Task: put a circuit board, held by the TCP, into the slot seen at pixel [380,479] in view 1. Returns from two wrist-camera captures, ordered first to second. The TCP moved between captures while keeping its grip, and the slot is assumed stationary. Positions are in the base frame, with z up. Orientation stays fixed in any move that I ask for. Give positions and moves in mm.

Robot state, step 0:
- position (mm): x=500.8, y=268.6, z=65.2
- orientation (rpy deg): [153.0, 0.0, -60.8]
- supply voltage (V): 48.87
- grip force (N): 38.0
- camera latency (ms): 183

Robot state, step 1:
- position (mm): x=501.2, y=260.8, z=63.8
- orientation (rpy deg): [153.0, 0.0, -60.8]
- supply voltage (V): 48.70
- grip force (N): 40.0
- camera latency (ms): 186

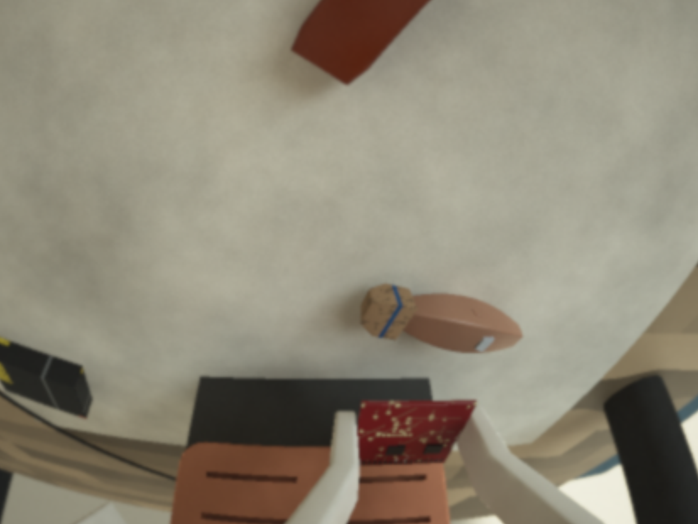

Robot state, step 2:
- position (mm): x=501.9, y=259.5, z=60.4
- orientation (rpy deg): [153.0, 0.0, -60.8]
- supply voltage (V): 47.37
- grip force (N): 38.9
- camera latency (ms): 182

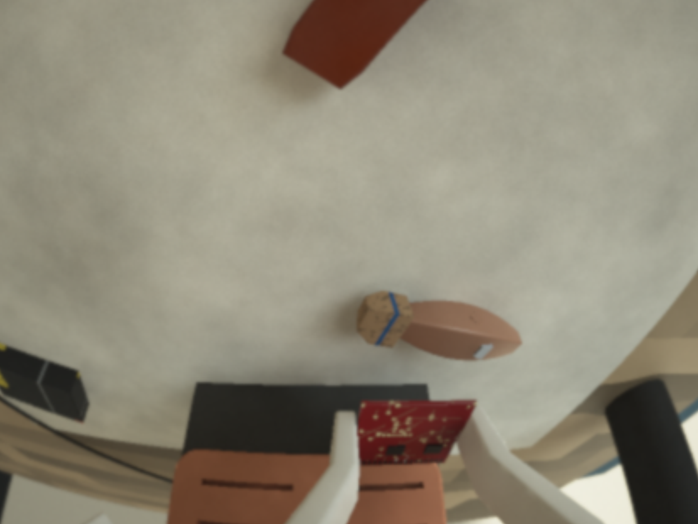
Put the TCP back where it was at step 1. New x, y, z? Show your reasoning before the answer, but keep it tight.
Now at x=501.9, y=259.5, z=60.4
Move by x=-0.7, y=1.3, z=3.4
x: 501.9 - 0.7 = 501.2
y: 259.5 + 1.3 = 260.8
z: 60.4 + 3.4 = 63.8
Answer: x=501.2, y=260.8, z=63.8
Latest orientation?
[153.0, 0.0, -60.8]
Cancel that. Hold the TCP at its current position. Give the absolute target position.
x=501.9, y=259.5, z=60.4
